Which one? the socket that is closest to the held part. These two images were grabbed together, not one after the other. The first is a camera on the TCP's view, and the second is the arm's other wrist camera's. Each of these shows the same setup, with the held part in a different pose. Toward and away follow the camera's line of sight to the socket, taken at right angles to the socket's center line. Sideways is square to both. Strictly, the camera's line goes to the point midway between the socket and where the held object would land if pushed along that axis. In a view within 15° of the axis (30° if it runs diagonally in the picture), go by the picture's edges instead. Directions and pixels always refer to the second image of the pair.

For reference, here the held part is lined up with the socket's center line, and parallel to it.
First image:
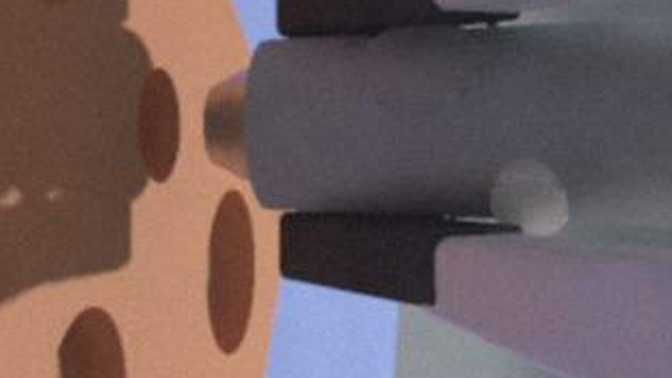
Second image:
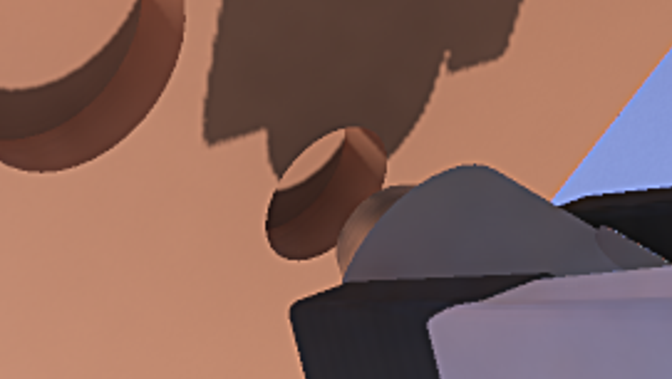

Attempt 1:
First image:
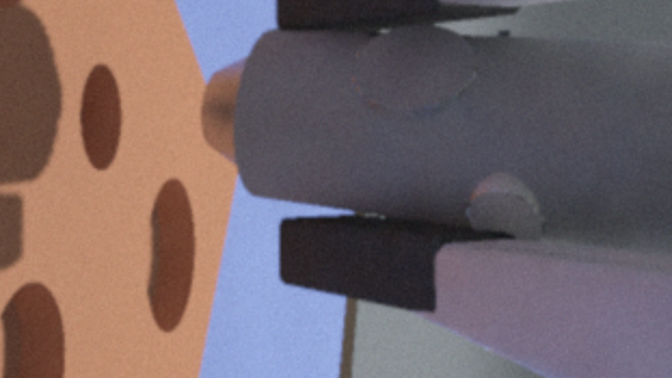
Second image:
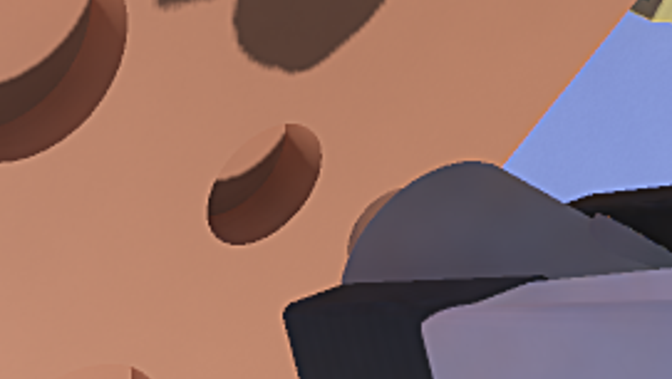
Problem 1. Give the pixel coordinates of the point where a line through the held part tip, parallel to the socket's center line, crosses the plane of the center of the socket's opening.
[279, 150]

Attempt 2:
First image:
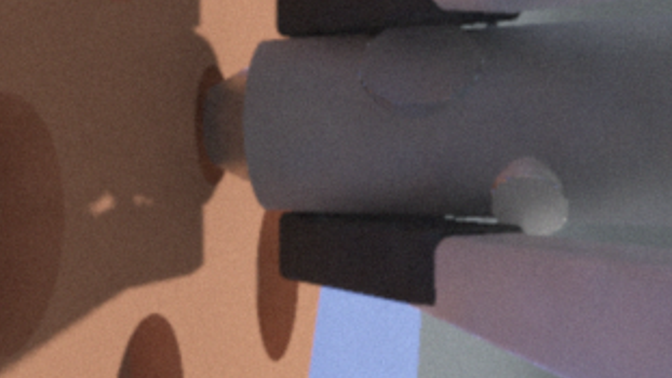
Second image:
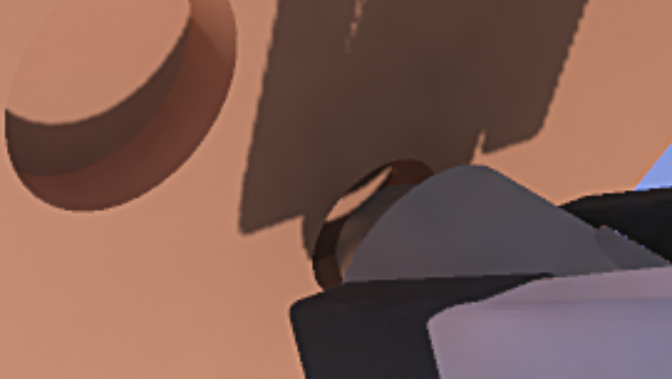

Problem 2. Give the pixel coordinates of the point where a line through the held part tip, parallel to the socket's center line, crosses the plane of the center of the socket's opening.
[375, 229]
